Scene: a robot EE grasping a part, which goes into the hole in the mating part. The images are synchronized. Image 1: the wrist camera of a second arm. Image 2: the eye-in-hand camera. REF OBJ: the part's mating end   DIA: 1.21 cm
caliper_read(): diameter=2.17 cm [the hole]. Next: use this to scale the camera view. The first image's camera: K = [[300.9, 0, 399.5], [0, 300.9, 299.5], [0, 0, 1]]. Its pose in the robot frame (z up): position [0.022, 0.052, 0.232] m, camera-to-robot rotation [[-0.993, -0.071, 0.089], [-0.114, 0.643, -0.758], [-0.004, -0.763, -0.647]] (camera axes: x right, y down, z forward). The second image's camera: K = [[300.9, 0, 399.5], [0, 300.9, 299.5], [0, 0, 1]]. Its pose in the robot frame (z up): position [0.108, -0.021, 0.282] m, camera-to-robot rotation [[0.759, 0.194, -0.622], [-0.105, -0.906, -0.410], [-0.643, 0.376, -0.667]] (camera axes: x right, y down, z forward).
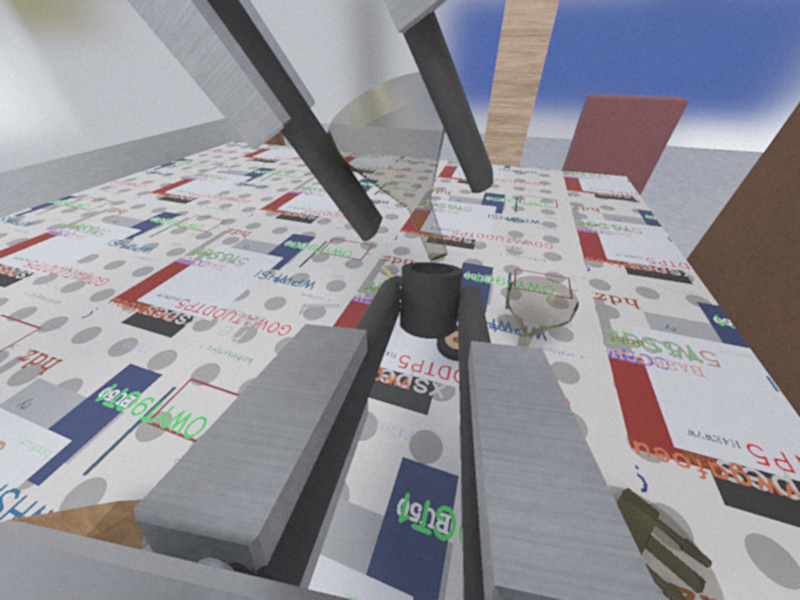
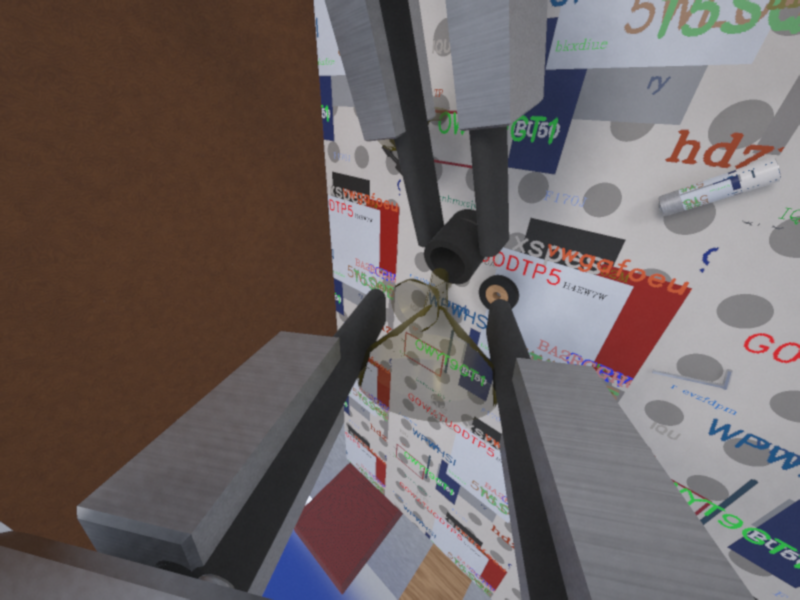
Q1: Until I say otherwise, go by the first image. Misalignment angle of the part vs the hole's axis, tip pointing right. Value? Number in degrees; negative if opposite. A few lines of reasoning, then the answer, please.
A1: Tip at (439, 257)
50 mm back along its center line: (402, 159)
If it were straight, that would be at (448, 148)
The difference has a component of 45.5 px left
At about 2.16 px/mm, that's 45.5 / 2.16 = 21.1 mm
Its rear end leans asin(21.1 / 50) = 25° that way, so its tip points right
So: 25

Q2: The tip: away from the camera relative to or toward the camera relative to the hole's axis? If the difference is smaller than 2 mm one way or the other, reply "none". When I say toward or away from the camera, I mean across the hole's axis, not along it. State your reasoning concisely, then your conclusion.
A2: The first image: tip at (439, 257), hole at (431, 268)
The second image: tip at (439, 274), hole at (447, 263)
Let g be the gap along the axis, d the offset away from the first image's camera, and s the offset to the right in the first image
s ≈ 3.2 mm
In the first image it looks 5.7 mm out along the axis: 0.97 g + 0.23 d = 5.7
In the second image it looks 0.8 mm across the axis (right is positive): 0.66 d - 0.76 s = 0.8
Solving: g = 4.7 mm, d = 4.9 mm
So: Away

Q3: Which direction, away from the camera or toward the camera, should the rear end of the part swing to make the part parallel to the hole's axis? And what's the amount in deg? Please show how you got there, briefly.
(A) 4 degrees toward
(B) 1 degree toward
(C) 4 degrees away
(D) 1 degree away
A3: If it were straight, the part would be seen about 79° from end-on
It's seen about 83° from end-on
Its rear end leans 83 - 79 = 4° away from the camera, so its tip points toward the camera
So: A

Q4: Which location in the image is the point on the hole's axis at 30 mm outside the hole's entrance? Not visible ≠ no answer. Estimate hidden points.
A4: (436, 205)

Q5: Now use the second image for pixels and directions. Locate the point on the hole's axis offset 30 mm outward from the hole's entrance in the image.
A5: (417, 300)

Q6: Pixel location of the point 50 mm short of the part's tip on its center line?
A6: (430, 350)

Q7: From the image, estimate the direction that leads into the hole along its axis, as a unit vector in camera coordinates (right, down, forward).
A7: [0.56, -0.67, 0.48]

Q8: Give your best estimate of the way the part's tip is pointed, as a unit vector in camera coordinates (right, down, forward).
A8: [0.17, -0.74, 0.66]

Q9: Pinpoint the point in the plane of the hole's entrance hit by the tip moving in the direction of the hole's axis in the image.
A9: (444, 269)

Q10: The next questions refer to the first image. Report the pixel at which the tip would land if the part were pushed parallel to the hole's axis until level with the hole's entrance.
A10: (438, 266)

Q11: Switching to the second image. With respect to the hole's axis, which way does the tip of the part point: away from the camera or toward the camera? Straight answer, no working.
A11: Away

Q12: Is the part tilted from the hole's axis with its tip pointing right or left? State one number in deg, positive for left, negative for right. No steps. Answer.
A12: 21

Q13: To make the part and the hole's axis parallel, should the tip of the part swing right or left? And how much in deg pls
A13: Right, 21 degrees
